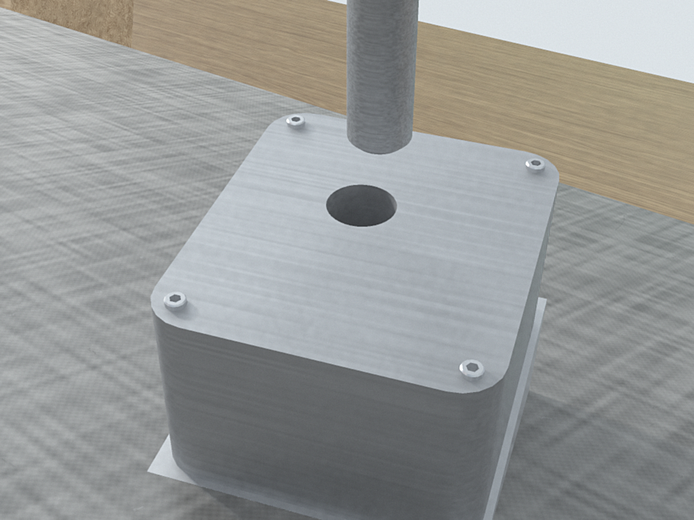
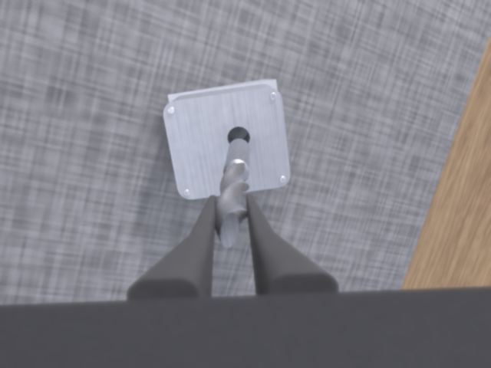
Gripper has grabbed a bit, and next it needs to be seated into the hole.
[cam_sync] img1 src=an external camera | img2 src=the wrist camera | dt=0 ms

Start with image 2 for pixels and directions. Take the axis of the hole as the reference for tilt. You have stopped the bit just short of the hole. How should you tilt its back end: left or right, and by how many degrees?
Right, 2°

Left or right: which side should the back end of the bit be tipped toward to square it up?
Right

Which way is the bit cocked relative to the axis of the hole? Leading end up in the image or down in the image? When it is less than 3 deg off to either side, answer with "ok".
ok

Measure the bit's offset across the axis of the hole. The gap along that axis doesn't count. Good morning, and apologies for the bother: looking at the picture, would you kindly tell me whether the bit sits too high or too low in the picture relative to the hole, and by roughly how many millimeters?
Too low, by 3.3 mm

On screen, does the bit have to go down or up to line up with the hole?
Up
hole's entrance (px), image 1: (361, 205)
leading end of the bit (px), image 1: (379, 139)
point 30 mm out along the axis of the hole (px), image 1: (365, 72)
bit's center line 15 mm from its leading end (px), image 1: (381, 70)
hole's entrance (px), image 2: (238, 137)
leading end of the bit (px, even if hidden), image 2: (239, 148)
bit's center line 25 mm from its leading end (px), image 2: (238, 158)
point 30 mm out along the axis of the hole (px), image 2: (239, 147)
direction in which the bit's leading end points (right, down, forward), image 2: [0.01, -0.29, 0.96]
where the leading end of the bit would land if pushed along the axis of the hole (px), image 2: (238, 143)
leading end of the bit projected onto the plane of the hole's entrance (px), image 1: (376, 209)
